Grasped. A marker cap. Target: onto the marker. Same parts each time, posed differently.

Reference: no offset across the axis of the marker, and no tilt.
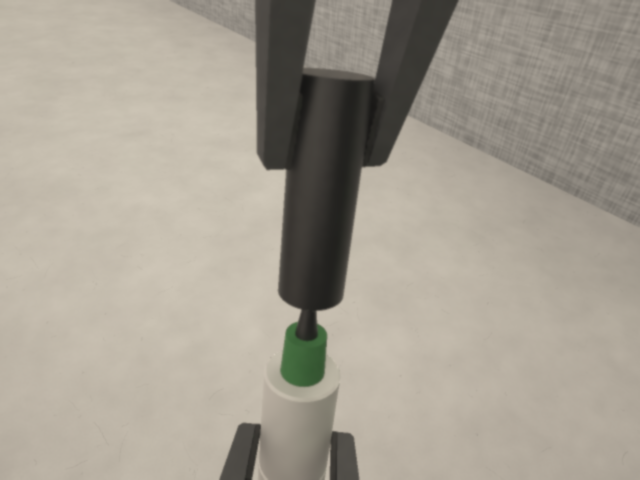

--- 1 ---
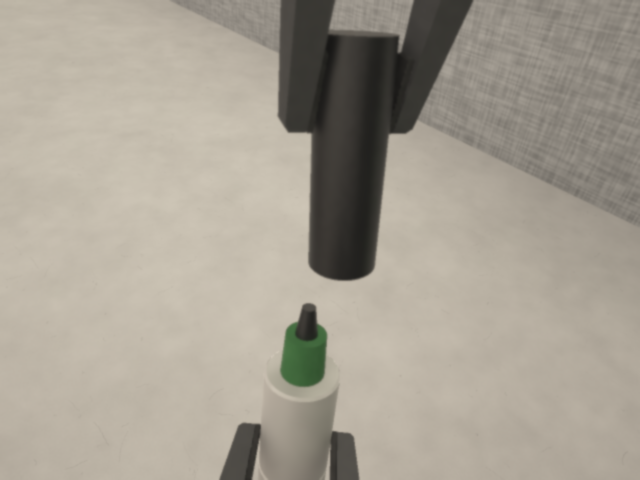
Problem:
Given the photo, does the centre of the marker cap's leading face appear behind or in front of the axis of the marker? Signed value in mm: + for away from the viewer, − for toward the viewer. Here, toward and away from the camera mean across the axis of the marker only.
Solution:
2.1
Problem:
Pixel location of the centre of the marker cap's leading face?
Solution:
(341, 263)
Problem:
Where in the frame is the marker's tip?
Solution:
(309, 307)
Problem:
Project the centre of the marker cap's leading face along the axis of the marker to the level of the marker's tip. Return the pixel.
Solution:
(335, 305)

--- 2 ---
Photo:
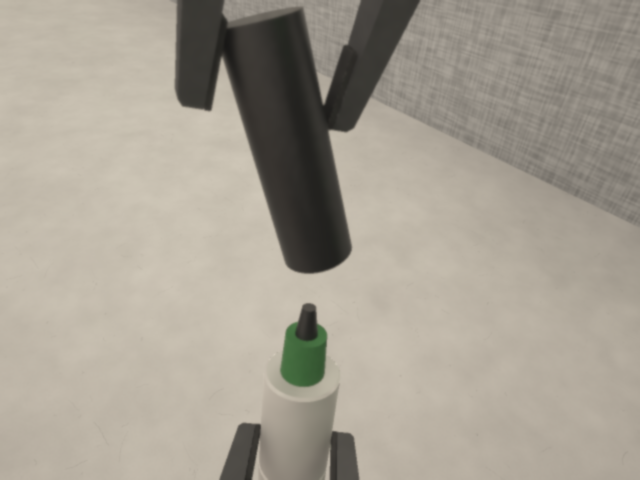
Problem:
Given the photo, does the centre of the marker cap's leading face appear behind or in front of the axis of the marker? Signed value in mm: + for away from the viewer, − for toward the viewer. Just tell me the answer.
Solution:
-0.2
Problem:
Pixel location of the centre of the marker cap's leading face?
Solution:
(318, 253)
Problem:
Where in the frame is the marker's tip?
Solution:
(309, 307)
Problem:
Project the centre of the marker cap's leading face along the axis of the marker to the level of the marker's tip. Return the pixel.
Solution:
(312, 307)

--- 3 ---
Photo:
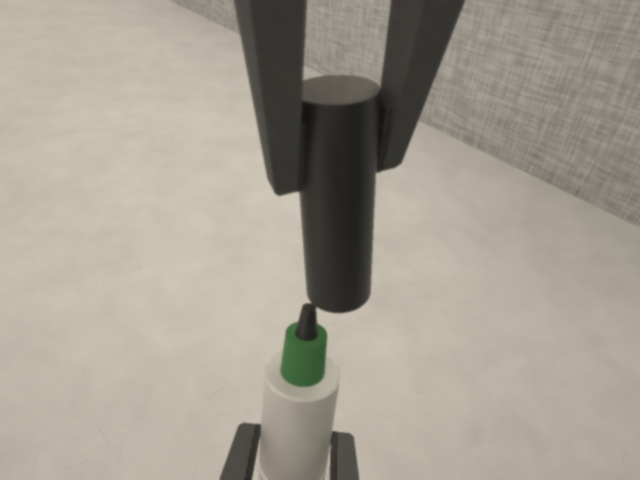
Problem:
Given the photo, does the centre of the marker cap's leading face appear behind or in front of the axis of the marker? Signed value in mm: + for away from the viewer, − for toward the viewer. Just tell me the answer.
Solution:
2.9
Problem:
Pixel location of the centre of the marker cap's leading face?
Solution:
(338, 290)
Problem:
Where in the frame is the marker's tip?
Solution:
(309, 307)
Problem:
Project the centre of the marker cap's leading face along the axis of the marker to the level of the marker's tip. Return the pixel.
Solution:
(336, 303)

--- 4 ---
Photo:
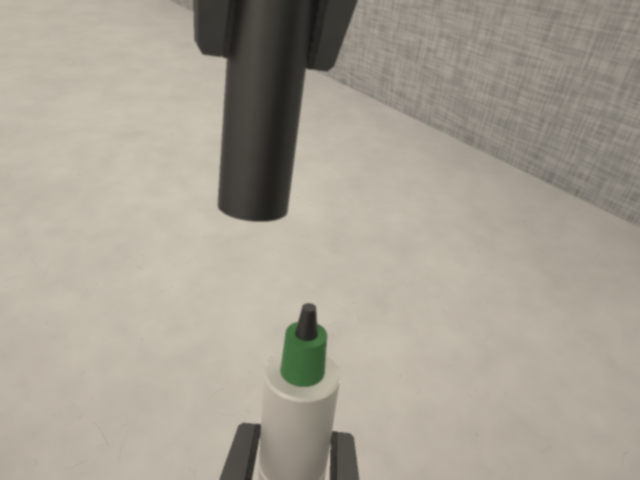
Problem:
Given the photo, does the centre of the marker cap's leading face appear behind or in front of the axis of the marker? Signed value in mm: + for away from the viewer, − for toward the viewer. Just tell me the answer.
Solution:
3.8
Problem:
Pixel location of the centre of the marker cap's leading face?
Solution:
(253, 209)
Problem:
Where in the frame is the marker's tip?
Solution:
(309, 307)
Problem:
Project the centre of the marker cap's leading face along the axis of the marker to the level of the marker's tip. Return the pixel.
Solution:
(249, 294)

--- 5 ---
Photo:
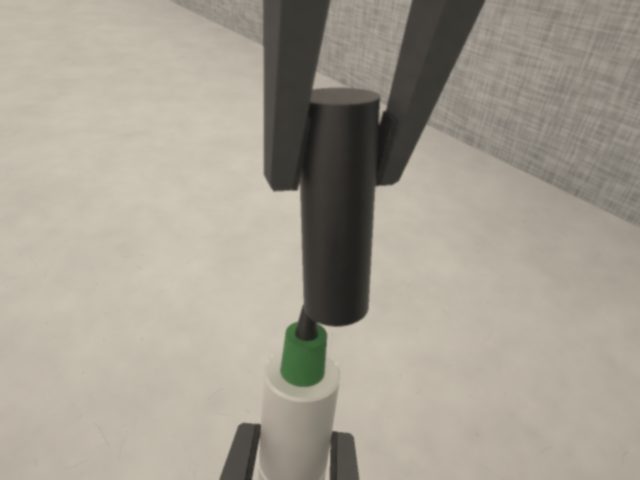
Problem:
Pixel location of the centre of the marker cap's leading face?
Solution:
(336, 306)
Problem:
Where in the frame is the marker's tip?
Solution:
(309, 307)
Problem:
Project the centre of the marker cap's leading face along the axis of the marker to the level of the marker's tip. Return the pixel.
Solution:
(335, 309)

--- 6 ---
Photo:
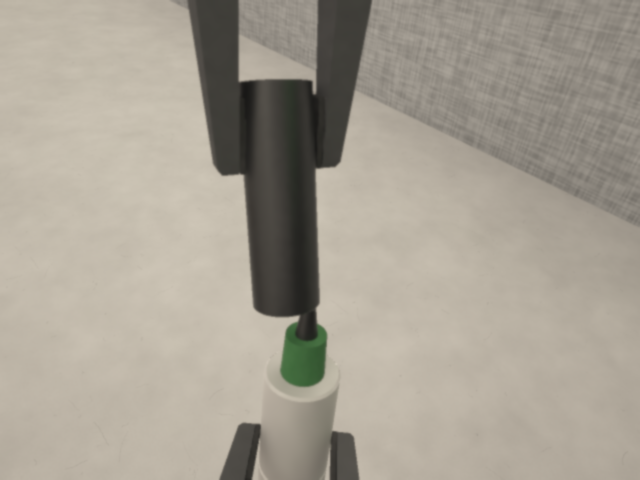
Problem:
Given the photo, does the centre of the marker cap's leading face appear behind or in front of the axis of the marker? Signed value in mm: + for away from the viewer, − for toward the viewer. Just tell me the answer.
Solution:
-1.9
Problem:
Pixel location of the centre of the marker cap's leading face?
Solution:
(286, 303)
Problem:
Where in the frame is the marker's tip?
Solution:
(309, 307)
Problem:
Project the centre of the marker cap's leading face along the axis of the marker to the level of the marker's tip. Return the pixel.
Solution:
(286, 310)

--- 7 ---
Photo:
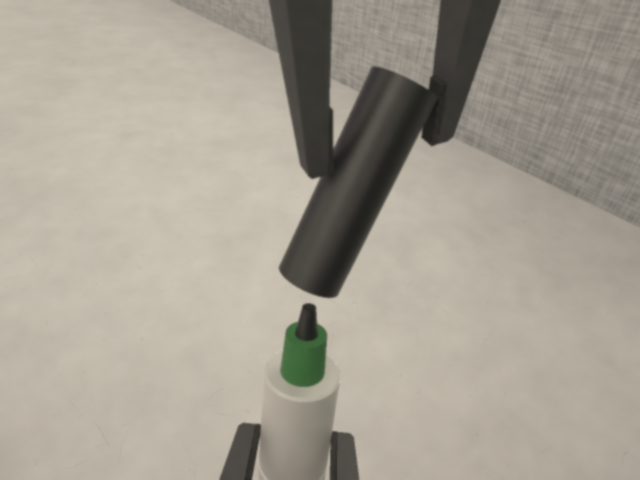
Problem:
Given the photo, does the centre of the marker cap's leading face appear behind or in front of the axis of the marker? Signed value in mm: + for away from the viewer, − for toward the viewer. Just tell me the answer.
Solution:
1.2
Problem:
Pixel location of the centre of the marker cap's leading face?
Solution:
(308, 281)
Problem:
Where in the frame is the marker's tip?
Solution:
(309, 307)
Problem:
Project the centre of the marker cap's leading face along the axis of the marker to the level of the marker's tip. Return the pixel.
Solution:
(306, 303)
